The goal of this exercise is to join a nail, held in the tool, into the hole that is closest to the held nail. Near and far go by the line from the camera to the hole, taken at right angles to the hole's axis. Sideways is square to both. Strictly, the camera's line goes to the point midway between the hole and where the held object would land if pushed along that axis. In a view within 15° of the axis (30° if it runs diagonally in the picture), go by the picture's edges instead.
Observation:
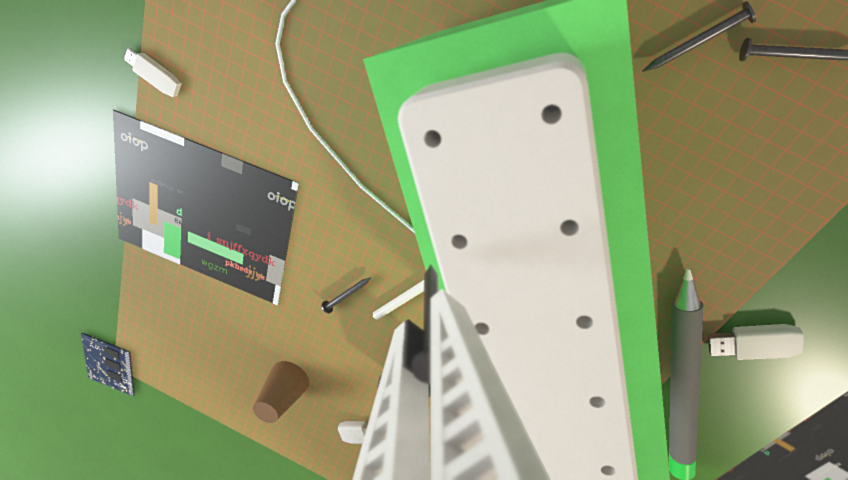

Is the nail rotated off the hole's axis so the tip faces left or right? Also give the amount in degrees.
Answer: left, 14 deg

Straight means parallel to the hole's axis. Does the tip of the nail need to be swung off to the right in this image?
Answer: Yes.

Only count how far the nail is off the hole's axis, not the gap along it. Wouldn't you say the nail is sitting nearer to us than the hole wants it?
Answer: No

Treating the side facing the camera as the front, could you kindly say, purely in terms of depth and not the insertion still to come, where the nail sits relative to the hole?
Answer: Behind it
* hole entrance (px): x=459, y=241
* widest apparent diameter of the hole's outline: 17 px
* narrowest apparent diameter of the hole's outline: 15 px
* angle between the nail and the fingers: 0 deg
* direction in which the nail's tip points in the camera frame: [0.00, -0.48, 0.88]

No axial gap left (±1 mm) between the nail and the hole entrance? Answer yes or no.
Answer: no
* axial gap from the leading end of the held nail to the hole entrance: 4.3 mm
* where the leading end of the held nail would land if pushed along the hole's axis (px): x=434, y=257
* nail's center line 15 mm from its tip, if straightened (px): x=417, y=292
